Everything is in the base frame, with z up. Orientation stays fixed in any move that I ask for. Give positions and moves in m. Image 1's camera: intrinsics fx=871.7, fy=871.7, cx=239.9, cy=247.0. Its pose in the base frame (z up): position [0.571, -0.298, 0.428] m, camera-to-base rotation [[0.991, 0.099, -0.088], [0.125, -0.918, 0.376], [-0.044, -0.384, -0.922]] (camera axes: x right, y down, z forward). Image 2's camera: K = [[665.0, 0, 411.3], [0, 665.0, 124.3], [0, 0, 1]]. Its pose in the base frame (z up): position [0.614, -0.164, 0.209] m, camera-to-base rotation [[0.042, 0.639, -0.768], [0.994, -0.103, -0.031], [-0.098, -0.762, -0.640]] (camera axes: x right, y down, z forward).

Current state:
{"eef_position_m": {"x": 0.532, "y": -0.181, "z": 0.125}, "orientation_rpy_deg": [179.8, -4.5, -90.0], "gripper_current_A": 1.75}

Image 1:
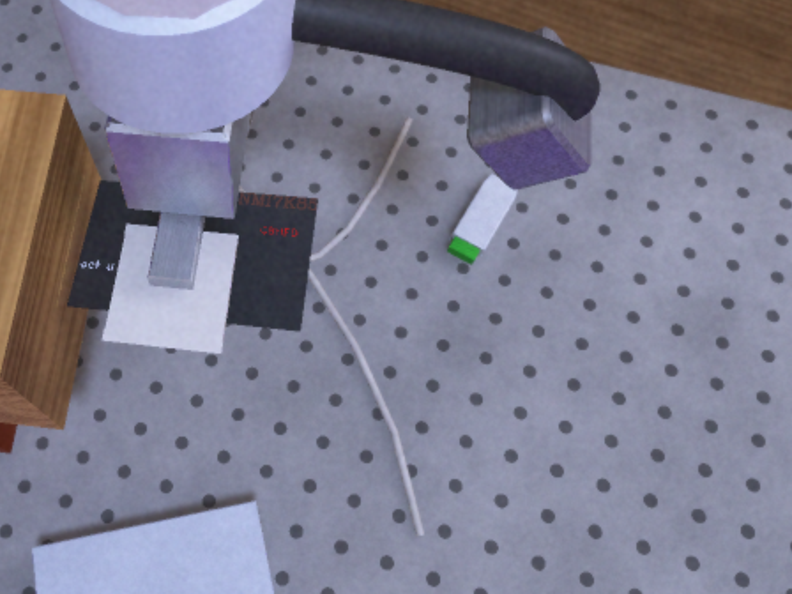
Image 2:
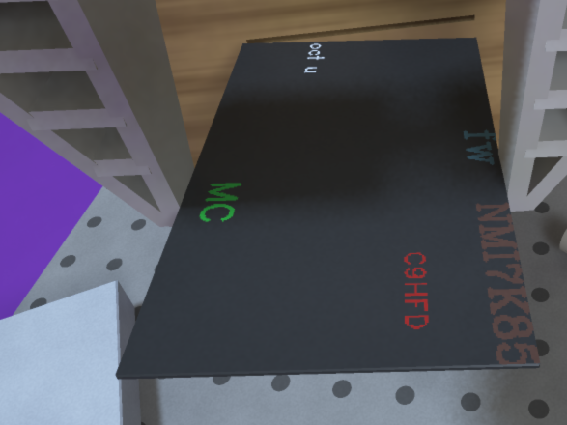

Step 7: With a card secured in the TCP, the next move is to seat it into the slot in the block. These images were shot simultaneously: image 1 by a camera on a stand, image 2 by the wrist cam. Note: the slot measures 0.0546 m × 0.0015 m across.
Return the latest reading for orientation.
[179.8, -4.5, -90.0]
